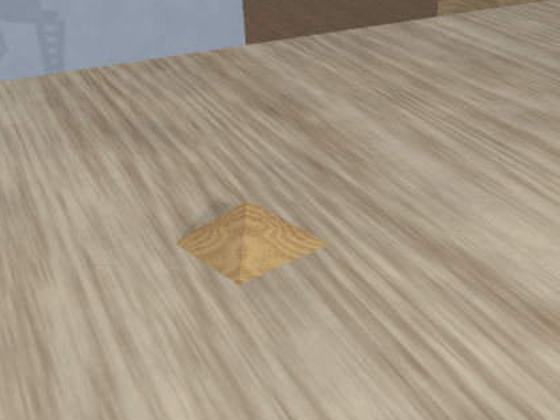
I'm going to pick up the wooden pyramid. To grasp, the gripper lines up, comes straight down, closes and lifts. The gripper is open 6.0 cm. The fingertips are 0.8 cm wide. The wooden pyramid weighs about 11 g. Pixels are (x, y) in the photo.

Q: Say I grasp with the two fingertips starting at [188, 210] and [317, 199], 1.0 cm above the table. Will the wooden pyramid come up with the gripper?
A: No.
